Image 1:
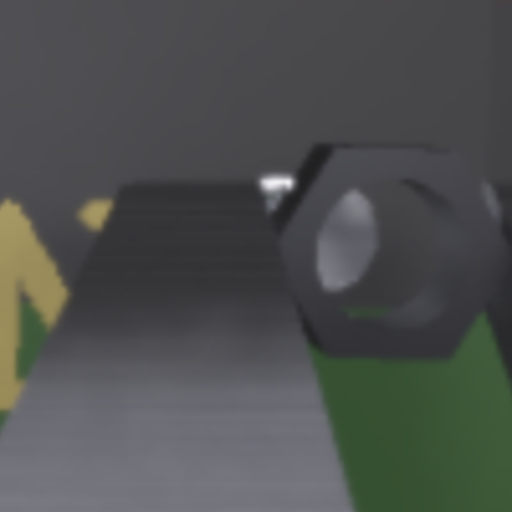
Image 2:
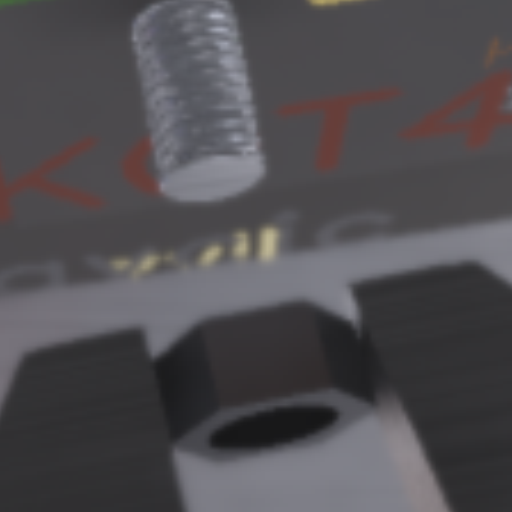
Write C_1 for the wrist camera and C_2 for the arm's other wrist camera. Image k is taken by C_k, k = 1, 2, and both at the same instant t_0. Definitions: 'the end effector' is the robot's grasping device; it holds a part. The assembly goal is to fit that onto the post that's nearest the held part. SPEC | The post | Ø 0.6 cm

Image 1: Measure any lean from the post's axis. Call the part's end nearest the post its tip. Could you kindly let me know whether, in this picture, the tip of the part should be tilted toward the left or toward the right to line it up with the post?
The tip should be tilted toward the left.
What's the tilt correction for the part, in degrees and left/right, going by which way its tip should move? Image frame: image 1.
3° left
